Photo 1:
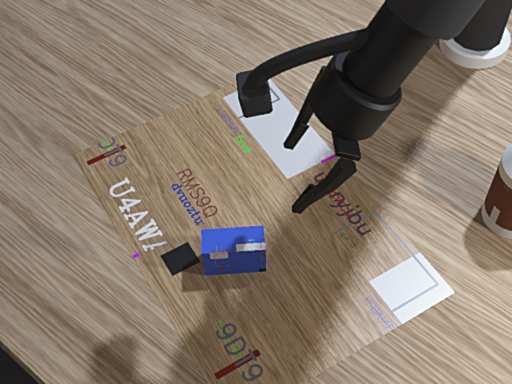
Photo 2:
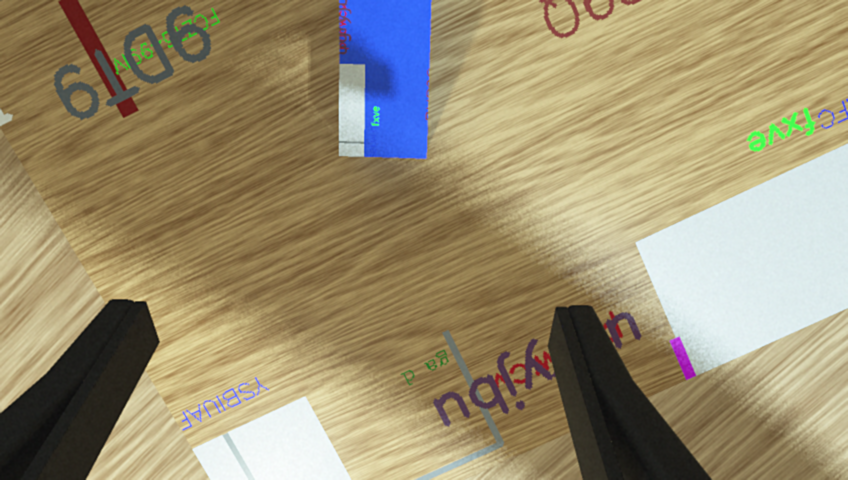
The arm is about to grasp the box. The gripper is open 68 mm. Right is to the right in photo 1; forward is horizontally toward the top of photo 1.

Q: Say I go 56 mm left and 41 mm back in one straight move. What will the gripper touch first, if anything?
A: Nothing
